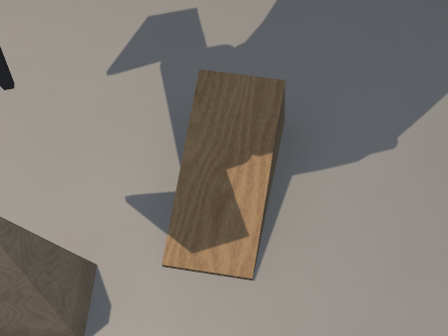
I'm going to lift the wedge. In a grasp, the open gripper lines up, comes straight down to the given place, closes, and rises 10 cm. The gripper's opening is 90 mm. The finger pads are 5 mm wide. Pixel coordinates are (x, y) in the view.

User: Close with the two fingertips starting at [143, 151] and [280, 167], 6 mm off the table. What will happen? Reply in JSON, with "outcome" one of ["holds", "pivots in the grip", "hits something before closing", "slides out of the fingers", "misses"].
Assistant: {"outcome": "holds"}
